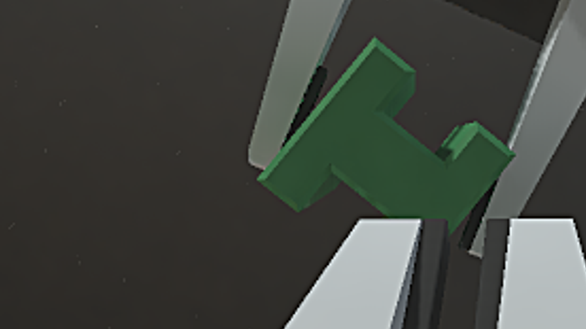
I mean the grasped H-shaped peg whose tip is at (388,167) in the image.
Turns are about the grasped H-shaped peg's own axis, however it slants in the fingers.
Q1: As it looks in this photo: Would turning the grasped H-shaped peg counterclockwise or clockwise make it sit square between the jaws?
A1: Counterclockwise
